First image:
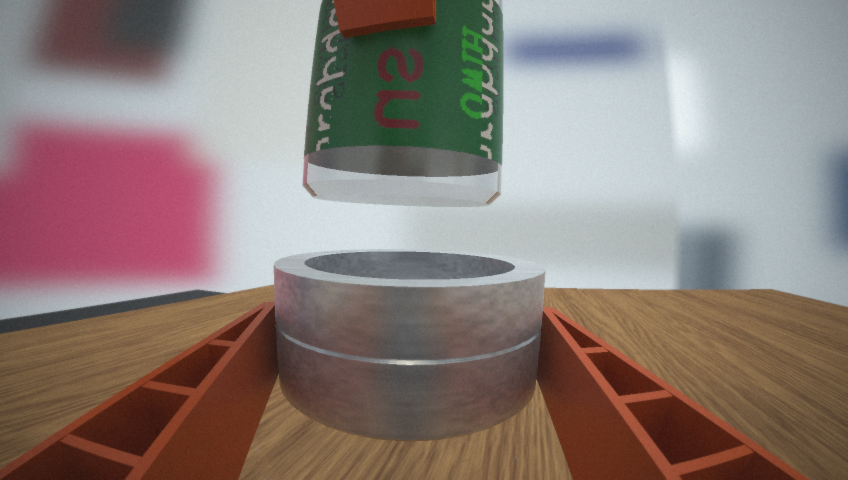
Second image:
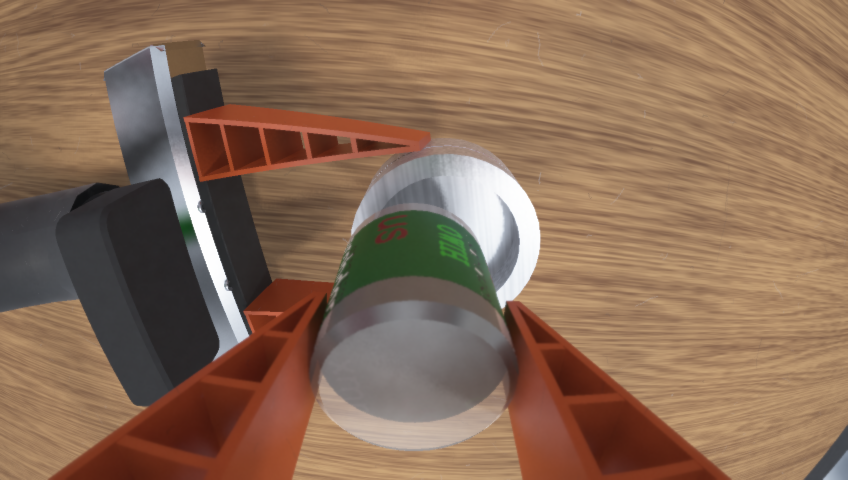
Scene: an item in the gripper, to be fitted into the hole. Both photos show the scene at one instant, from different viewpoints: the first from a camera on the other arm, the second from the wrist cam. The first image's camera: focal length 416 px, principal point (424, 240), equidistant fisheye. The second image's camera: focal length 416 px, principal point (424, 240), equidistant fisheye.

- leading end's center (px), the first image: (401, 201)
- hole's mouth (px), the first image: (409, 262)
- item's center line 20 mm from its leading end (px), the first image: (406, 97)
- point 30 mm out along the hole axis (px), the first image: (413, 117)
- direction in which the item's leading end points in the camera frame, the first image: [-0.04, 1.00, 0.03]
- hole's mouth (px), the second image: (446, 248)
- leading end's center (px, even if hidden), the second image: (413, 266)
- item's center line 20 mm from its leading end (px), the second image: (413, 309)
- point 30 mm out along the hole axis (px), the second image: (450, 305)
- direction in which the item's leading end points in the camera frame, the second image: [-0.02, -0.42, 0.91]
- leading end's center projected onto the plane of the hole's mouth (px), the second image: (415, 246)
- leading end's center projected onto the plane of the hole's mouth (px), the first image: (399, 267)

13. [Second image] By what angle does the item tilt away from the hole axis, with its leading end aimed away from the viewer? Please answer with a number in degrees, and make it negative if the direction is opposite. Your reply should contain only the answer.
-1

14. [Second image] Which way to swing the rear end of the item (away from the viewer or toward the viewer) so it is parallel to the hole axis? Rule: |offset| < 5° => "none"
none

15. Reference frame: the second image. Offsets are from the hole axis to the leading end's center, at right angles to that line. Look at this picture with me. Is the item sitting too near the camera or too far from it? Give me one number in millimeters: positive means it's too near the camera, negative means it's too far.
+0.6 mm

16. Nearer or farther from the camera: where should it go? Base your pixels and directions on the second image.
farther

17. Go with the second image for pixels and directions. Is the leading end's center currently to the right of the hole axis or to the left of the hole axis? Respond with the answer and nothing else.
left

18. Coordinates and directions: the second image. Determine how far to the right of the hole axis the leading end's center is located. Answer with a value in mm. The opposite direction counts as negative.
-8.8

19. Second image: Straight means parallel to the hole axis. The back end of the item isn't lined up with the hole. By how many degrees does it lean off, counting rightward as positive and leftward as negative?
+2°

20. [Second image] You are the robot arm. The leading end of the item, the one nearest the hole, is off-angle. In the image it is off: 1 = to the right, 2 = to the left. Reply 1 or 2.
2

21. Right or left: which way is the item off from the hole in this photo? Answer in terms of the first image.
It's off to the left.

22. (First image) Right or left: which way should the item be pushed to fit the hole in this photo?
It should be pushed to the right.

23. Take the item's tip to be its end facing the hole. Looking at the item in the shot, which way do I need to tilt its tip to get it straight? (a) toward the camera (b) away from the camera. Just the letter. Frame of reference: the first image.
b

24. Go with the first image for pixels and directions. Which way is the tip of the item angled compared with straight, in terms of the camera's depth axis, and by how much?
Toward the camera, 2°
